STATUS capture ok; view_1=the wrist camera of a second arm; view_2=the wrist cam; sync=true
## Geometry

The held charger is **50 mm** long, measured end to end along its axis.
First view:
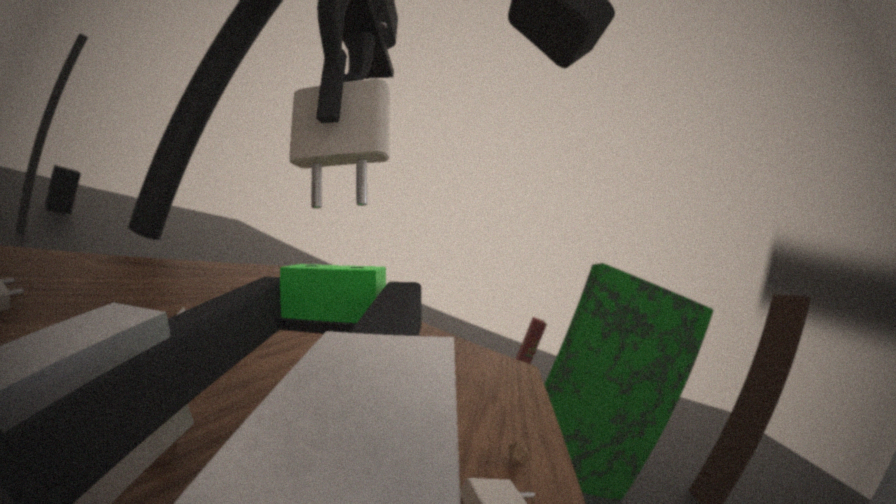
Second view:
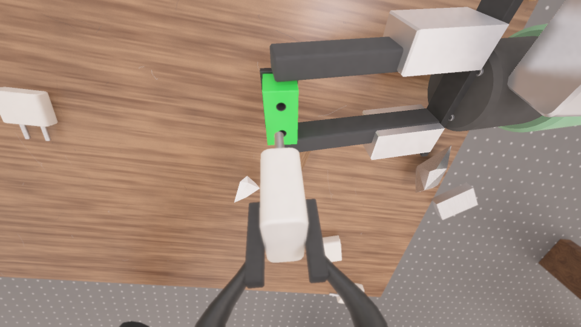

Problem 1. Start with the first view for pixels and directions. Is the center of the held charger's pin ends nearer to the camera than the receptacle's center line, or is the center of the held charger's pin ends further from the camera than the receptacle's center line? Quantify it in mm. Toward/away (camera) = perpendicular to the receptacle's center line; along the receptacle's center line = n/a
further, 1.6 mm

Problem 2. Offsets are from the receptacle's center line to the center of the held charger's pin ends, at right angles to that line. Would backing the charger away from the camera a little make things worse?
Yes

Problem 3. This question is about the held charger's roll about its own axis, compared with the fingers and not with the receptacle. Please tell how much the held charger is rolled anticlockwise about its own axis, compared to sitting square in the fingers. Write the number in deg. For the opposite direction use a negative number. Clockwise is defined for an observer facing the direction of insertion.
0

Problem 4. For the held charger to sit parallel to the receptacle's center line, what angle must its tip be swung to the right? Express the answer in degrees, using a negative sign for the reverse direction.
-3

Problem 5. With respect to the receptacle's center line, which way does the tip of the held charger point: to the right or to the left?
right

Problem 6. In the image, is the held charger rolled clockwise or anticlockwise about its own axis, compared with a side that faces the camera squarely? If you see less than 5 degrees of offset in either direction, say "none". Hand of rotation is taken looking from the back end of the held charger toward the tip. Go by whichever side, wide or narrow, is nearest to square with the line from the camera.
clockwise

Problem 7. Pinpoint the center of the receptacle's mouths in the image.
(333, 266)

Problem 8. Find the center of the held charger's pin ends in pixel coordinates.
(338, 206)

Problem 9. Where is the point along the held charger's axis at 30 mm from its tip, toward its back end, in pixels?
(339, 133)

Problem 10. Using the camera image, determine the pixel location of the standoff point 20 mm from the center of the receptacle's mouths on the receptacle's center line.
(334, 214)

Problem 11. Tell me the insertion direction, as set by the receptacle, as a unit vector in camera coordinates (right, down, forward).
[-0.02, 1.00, 0.03]

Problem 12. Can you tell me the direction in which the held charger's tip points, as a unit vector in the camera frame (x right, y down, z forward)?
[0.03, 1.00, 0.03]

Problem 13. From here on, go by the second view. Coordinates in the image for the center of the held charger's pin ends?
(279, 148)

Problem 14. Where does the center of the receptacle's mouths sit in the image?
(281, 121)

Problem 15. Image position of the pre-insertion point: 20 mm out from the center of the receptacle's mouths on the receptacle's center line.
(283, 144)

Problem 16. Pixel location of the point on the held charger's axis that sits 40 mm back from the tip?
(283, 221)

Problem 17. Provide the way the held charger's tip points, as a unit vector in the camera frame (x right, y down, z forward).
[-0.08, -0.77, 0.64]

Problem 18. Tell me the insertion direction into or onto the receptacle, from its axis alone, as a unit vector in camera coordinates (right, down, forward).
[-0.08, -0.73, 0.67]

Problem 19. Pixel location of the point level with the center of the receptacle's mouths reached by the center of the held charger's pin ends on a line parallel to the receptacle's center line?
(278, 119)

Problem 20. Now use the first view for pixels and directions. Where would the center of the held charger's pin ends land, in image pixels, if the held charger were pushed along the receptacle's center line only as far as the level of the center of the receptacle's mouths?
(337, 266)
